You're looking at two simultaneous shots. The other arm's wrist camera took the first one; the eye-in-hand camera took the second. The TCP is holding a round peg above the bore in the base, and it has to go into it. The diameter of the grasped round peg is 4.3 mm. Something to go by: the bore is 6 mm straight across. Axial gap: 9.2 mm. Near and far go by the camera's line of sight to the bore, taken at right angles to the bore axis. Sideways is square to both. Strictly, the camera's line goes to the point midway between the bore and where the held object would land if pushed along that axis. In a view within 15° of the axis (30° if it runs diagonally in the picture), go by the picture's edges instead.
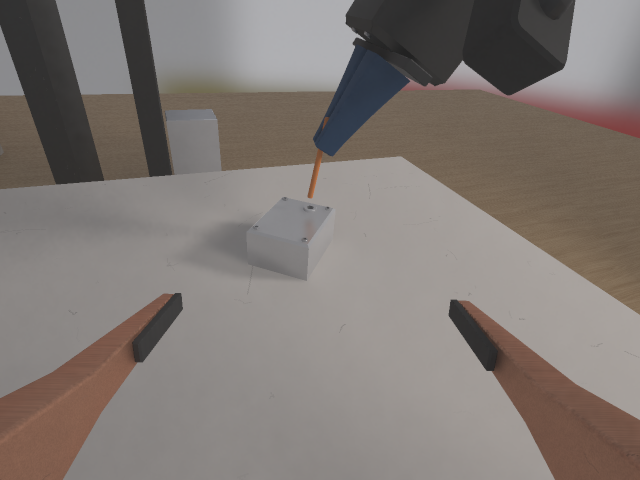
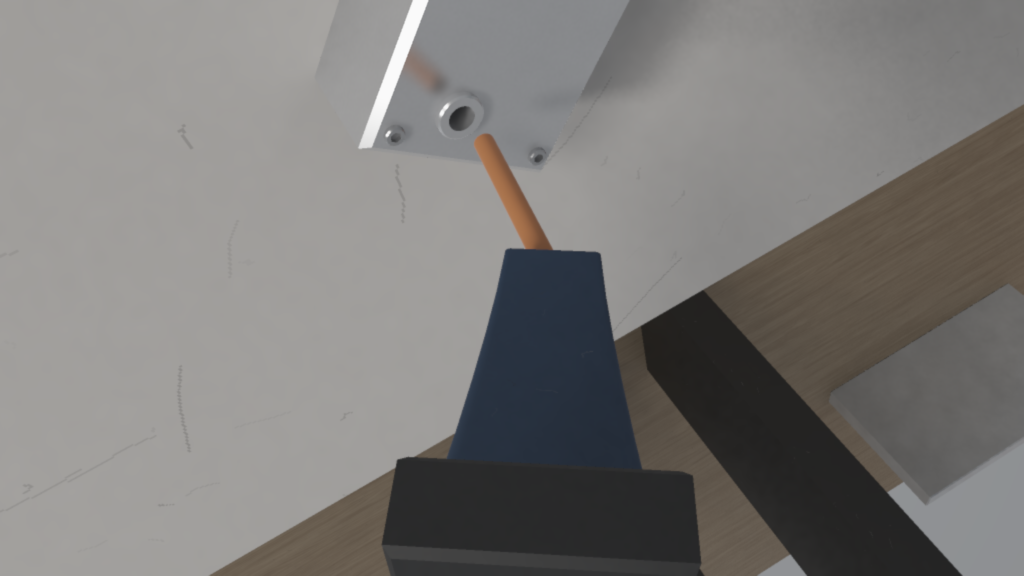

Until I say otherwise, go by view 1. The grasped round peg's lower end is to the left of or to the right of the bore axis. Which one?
Left
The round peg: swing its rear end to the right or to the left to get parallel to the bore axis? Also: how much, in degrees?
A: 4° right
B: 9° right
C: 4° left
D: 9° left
D
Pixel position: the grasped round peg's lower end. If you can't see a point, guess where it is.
[309, 197]
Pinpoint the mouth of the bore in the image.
[310, 207]
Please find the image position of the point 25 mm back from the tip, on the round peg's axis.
[316, 168]
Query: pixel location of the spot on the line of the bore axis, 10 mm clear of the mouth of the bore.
[310, 196]
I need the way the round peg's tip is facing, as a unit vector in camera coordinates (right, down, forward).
[-0.21, 0.82, 0.53]
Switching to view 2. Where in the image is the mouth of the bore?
[461, 118]
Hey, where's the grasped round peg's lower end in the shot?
[483, 141]
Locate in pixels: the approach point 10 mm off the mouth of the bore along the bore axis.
[482, 144]
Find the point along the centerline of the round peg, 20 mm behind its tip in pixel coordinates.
[515, 202]
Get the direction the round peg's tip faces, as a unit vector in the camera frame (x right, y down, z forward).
[-0.32, -0.69, 0.65]
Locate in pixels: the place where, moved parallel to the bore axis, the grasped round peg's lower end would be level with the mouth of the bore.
[464, 117]
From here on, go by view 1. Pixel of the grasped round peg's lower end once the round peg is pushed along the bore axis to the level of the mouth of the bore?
[309, 207]
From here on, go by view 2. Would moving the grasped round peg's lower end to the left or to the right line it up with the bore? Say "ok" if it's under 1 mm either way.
ok
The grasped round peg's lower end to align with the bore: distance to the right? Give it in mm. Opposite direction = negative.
-1
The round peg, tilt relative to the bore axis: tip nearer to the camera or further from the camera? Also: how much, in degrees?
5° further
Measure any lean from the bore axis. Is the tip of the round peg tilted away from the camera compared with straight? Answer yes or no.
yes
